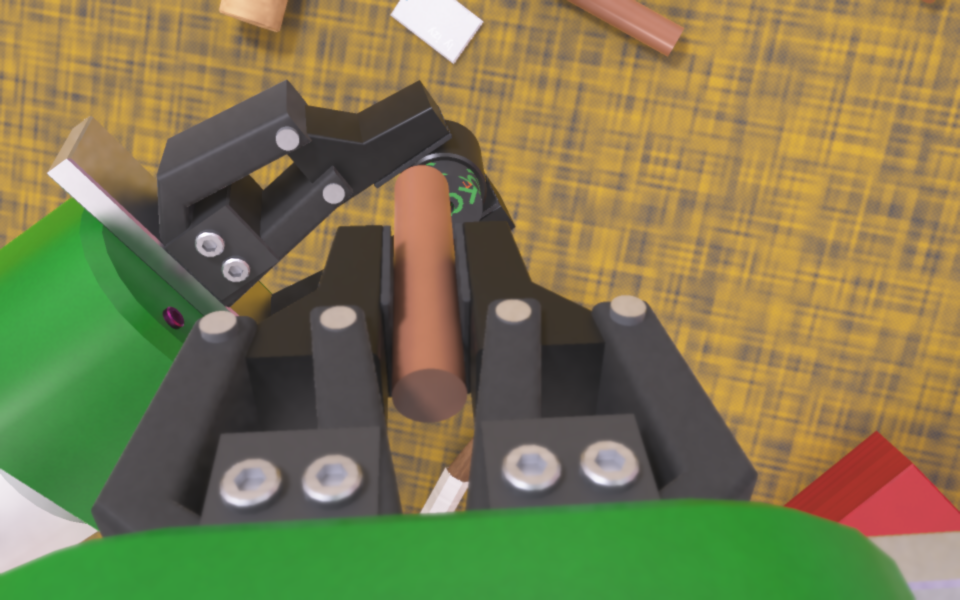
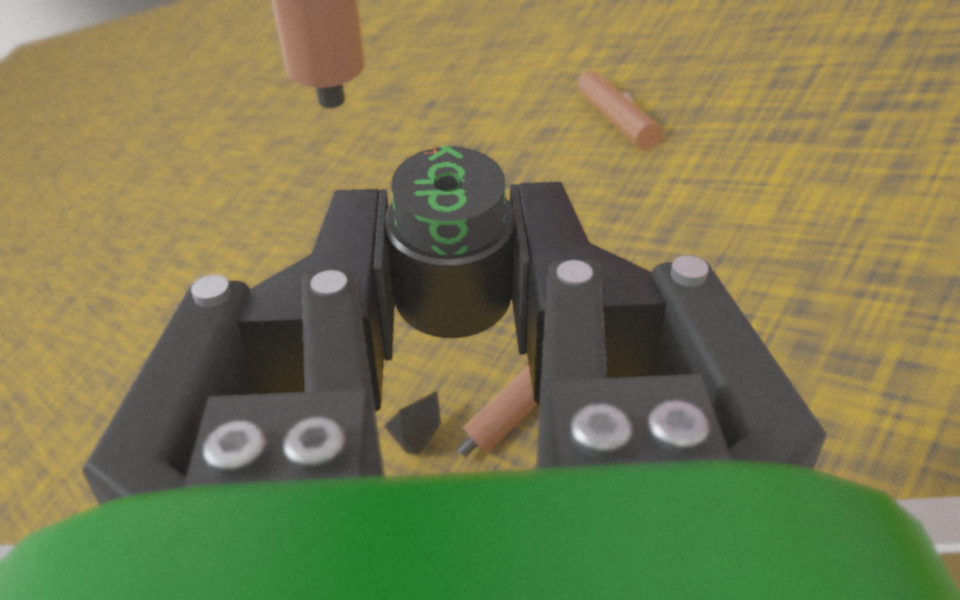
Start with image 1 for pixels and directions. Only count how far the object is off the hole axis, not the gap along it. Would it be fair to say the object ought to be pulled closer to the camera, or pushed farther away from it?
pushed
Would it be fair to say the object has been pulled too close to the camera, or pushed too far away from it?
pulled
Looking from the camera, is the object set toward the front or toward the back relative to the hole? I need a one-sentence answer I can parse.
It is set toward the front.
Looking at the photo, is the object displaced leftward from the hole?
Yes
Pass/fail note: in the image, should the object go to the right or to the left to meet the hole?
To the right
